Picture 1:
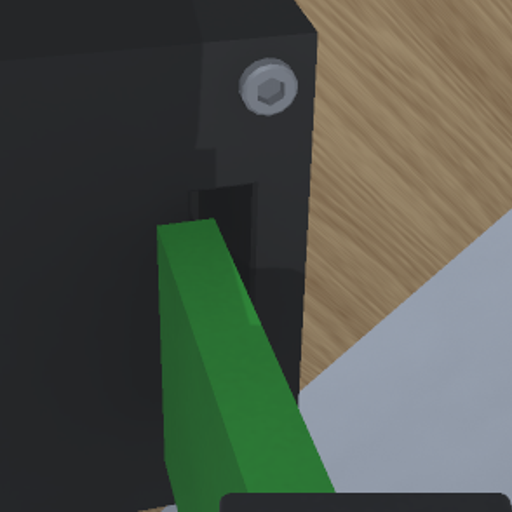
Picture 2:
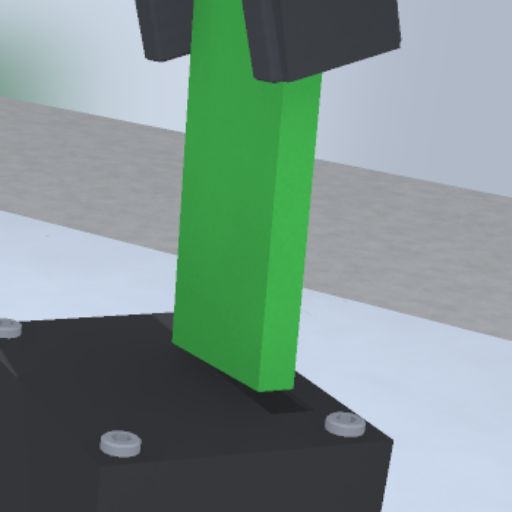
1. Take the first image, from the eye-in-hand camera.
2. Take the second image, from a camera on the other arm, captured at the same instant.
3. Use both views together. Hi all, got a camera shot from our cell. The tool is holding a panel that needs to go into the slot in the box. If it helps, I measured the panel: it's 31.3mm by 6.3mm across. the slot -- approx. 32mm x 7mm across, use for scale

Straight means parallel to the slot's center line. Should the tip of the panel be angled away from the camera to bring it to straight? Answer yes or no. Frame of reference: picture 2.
yes
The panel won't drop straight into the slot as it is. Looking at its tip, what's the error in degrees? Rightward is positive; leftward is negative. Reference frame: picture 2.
+3°
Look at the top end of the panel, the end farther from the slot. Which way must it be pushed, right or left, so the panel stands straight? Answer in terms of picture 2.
Right
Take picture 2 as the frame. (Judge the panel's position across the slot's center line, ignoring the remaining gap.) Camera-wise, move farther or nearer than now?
Farther
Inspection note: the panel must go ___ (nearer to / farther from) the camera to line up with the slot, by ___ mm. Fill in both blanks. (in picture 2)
Farther from, 4 mm
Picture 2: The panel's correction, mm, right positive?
3 mm
